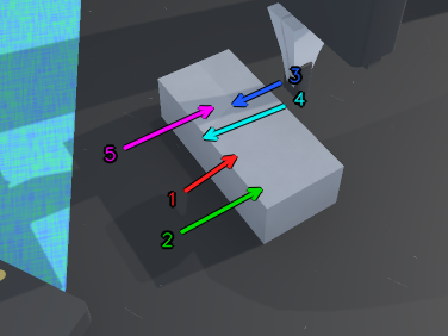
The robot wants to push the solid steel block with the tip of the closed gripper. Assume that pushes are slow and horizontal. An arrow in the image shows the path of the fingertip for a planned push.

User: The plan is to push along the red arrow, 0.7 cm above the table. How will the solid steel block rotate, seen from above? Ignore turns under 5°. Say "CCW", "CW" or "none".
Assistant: none
